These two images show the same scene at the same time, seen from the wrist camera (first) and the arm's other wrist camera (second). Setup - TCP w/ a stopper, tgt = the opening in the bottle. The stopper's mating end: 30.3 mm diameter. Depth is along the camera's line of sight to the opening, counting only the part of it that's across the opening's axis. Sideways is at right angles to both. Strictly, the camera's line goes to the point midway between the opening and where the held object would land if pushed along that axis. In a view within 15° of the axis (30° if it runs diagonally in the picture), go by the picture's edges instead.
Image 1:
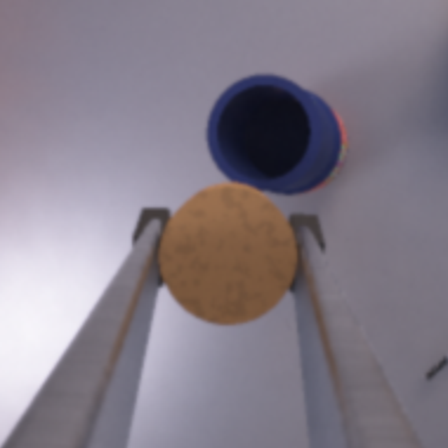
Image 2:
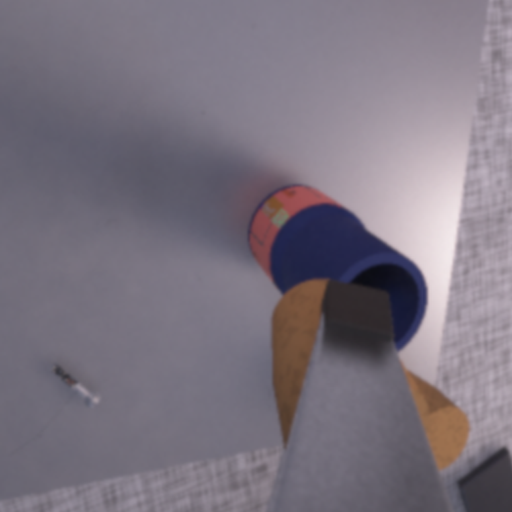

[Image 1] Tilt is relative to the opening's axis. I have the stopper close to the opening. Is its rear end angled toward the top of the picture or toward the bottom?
Bottom
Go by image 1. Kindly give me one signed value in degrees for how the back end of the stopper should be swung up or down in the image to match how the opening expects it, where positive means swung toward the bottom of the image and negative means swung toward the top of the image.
-5°
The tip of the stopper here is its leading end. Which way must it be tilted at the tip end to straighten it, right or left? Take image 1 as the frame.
right
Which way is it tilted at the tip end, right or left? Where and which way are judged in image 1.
left
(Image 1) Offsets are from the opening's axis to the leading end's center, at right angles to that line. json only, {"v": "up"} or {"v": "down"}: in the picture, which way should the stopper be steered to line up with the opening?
{"v": "up"}
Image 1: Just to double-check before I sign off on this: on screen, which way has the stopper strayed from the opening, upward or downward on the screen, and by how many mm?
Downward, 29.2 mm
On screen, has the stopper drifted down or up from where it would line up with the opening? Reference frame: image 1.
Down
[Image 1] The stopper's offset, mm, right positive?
-7.4 mm
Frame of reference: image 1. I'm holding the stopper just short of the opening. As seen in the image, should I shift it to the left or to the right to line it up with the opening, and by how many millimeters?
To the right, 7.4 mm
